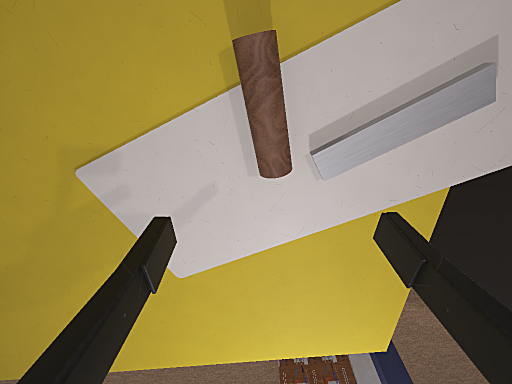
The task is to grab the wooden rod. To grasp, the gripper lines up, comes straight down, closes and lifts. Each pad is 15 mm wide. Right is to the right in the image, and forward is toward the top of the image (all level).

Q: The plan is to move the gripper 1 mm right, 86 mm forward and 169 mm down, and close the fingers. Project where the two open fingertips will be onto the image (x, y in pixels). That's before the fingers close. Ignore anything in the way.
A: (212, 37) and (314, 36)

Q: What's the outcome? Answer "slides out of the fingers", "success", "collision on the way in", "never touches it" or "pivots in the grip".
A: success

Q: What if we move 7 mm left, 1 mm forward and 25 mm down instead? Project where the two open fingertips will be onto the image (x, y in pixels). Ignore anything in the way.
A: (173, 199) and (342, 196)
